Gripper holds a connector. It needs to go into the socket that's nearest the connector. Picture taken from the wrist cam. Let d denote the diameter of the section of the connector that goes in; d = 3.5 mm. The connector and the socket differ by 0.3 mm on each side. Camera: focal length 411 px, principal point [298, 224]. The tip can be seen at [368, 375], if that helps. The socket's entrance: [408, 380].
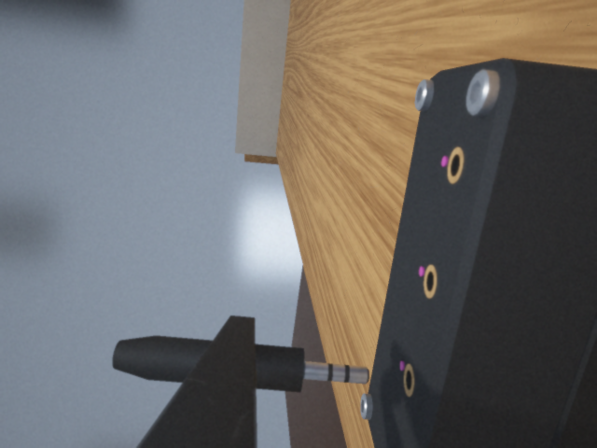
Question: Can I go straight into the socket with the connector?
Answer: Yes. It's lined up and straight, so guide it straight in.
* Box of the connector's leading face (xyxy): [366, 369, 369, 381]
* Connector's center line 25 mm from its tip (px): [249, 365]
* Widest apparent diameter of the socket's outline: 20 px
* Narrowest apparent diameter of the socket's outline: 6 px
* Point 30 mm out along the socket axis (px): [267, 367]
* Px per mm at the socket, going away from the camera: 1.5
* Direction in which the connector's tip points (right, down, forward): [0.99, 0.10, 0.04]
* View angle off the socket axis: 72°
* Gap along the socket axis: 8.7 mm
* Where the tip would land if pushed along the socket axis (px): [408, 378]
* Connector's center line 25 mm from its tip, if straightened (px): [249, 365]
